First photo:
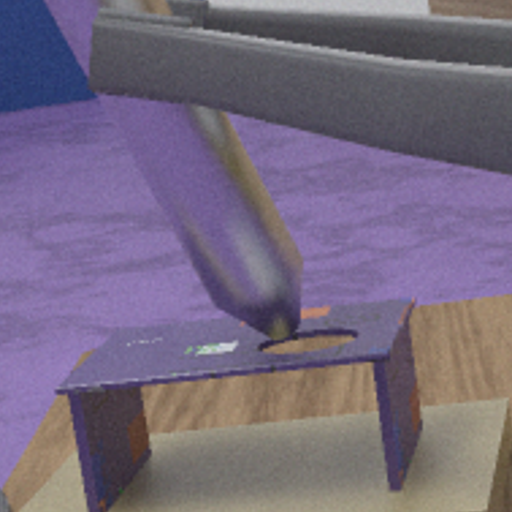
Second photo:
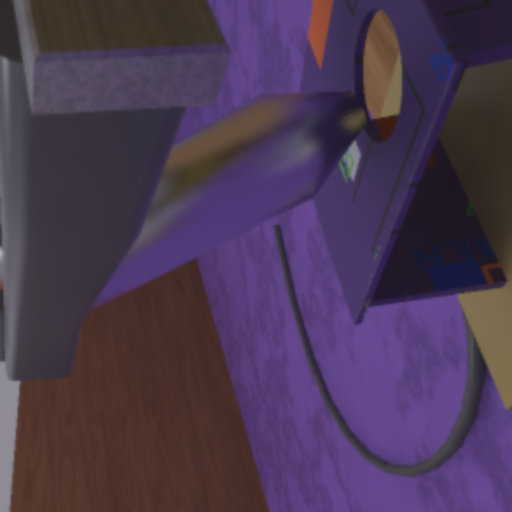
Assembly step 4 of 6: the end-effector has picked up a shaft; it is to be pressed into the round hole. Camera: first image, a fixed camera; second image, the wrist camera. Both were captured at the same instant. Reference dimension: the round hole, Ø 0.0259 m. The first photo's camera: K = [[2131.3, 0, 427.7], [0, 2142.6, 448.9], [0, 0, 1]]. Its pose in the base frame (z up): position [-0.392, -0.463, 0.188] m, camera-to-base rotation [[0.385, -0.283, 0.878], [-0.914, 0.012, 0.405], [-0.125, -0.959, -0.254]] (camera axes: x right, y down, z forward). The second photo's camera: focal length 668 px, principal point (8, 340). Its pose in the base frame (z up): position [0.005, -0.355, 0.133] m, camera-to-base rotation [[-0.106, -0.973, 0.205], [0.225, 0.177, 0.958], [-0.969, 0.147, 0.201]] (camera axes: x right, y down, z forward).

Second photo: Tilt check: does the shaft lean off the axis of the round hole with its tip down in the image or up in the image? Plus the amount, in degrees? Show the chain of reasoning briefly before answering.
Tip at (358, 107)
30 mm back along its center line: (221, 181)
If it were straight, that would be at (209, 137)
The difference has a component of 46.5 px down in the image
At about 4.64 px/mm, that's 46.5 / 4.64 = 10.0 mm
Its back end leans asin(10.0 / 30) = 19° that way, so its tip points up in the image
=> 19° up
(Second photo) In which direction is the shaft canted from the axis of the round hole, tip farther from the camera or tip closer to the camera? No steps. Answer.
closer
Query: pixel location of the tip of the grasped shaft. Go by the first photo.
(286, 332)
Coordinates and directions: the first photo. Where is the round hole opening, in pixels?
(308, 340)
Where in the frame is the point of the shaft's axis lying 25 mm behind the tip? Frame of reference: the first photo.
(239, 246)
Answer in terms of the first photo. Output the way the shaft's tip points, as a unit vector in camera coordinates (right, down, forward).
[0.44, 0.82, 0.36]
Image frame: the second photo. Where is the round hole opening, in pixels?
(376, 78)
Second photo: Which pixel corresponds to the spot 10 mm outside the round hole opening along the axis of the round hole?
(323, 89)
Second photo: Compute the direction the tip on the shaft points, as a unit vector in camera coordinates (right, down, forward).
[0.82, -0.42, -0.37]
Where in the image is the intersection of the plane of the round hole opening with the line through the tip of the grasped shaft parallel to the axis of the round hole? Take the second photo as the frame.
(374, 104)
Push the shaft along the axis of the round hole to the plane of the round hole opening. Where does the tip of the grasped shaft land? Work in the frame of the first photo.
(288, 344)
